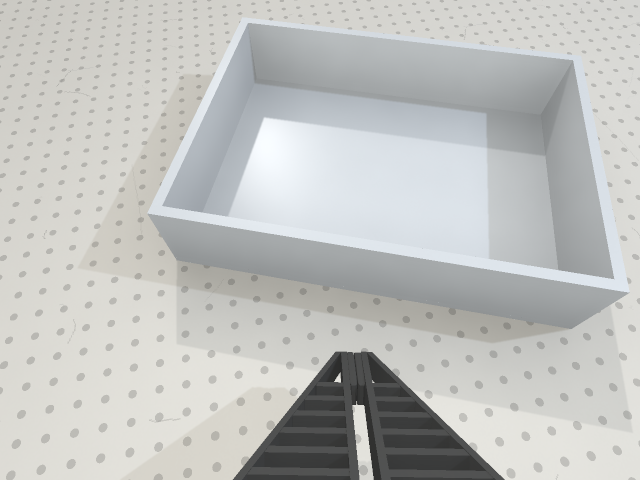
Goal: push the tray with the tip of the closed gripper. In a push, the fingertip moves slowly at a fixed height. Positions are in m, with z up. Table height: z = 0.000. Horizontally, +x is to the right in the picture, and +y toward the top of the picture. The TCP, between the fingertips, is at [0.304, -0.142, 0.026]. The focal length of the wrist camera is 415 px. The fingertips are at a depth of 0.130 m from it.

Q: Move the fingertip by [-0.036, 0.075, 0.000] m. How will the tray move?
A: It slides, and turns clockwise by about 20° (seen from above).
